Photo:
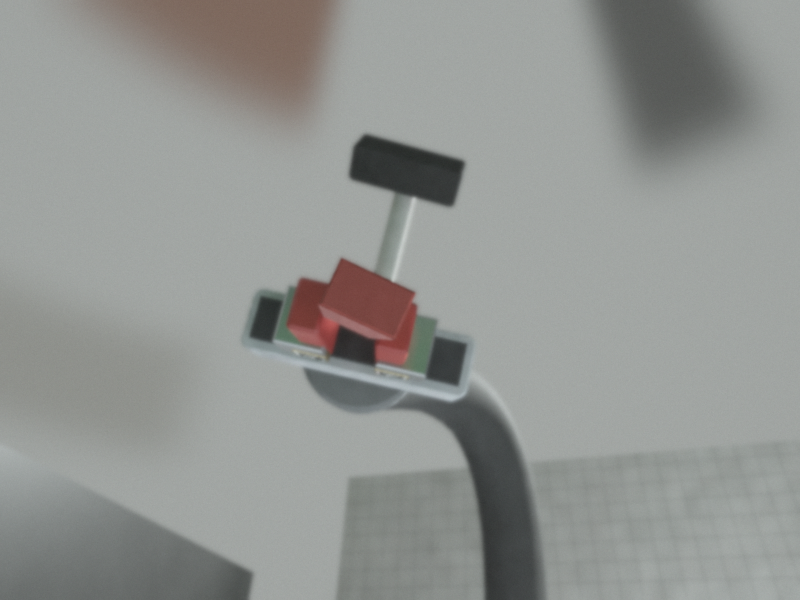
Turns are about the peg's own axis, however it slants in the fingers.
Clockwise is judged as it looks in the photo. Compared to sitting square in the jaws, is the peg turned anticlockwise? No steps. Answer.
No
